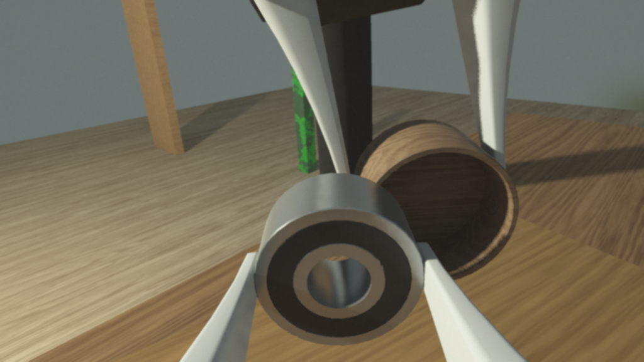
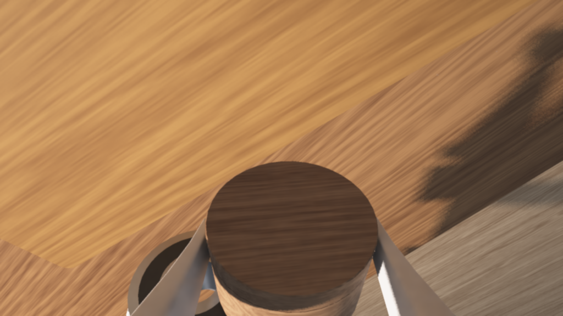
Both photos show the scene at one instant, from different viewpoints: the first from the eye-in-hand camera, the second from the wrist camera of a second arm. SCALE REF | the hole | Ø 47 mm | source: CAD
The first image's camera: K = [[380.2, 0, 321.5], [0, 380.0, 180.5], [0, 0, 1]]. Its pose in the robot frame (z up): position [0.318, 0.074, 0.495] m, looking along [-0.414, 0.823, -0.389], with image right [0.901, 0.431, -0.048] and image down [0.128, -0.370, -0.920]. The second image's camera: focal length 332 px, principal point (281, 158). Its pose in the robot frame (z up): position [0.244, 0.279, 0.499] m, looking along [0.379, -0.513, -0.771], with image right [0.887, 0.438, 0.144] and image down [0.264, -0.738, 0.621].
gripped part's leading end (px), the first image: (336, 238)
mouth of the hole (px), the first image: (439, 220)
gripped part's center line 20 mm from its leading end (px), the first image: (338, 277)
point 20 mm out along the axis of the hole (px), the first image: (459, 256)
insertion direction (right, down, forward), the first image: [0.00, -0.40, 0.92]
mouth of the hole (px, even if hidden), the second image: (288, 272)
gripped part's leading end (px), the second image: (195, 280)
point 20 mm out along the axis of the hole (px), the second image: (287, 299)
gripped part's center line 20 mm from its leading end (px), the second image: (202, 306)
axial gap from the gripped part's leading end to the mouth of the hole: 0.29 cm
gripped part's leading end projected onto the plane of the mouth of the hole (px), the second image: (193, 275)
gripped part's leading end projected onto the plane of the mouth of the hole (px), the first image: (335, 233)
